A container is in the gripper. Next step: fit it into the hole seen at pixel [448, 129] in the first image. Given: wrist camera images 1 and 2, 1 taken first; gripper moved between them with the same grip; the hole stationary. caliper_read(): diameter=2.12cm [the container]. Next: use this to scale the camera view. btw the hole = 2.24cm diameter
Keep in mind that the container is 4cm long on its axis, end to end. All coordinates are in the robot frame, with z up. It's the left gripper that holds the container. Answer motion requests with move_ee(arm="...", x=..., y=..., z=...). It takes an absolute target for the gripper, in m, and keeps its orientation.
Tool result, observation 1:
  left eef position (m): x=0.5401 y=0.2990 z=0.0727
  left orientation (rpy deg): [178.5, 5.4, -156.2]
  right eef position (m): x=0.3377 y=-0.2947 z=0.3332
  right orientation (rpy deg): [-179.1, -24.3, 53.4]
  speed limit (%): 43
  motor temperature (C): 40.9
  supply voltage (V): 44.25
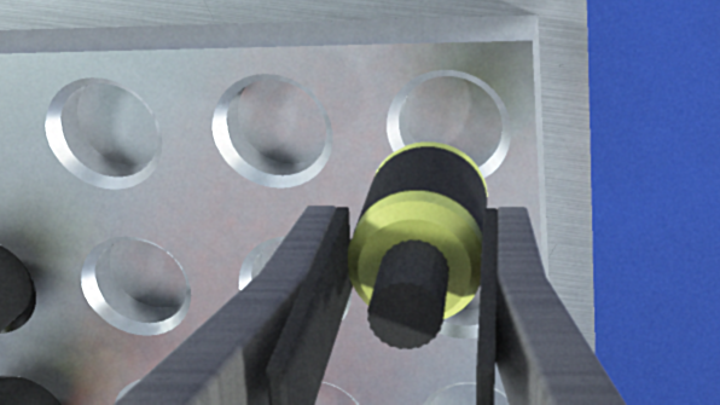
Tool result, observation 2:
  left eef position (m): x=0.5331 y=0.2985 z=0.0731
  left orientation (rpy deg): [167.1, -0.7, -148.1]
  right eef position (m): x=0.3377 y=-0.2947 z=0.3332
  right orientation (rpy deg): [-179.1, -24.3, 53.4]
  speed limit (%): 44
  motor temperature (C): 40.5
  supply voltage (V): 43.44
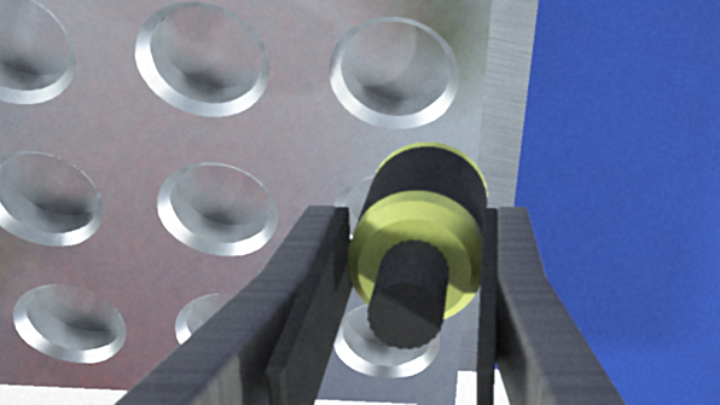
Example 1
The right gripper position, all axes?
x=0.3377 y=-0.2947 z=0.3332
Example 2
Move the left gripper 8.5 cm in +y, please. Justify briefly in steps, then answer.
Now at x=0.5331 y=0.2985 z=0.0731
Move by x=0.0000 y=0.0850 z=0.0000
x: 0.5331 + 0.0000 = 0.5331
y: 0.2985 + 0.0850 = 0.3835
z: 0.0731 + 0.0000 = 0.0731
=> move_ee(arm="left", x=0.5331, y=0.3835, z=0.0731)
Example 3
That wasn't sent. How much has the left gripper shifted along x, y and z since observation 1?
x=-0.0070 y=-0.0005 z=0.0004
